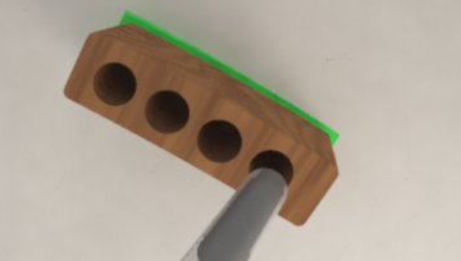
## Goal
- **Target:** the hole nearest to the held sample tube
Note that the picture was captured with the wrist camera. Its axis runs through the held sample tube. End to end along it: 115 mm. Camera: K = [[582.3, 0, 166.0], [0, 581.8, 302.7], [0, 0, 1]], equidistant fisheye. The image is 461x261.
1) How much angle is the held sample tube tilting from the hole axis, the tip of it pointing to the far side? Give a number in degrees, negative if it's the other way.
-1
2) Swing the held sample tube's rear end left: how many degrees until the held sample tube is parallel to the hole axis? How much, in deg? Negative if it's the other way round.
-10
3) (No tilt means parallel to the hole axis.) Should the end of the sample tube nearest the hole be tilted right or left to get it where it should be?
left
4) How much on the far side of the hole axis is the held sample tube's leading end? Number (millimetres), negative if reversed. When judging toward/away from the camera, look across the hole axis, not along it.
2.0
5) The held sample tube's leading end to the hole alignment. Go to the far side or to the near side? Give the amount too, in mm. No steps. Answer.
near side, 2.0 mm
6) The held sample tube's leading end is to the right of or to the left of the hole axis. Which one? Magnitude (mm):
left, 1.1 mm
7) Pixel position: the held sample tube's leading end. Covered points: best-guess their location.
(266, 188)
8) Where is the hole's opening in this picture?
(271, 171)
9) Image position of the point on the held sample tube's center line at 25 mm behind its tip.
(251, 210)
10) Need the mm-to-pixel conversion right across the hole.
2.4
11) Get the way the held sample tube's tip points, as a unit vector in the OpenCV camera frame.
[0.37, -0.49, 0.79]
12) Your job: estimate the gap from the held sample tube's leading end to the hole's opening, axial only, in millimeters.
16.4 mm
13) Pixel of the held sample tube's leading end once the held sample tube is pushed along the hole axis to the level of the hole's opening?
(267, 175)
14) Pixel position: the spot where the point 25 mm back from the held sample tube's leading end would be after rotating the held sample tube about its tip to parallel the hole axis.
(263, 211)
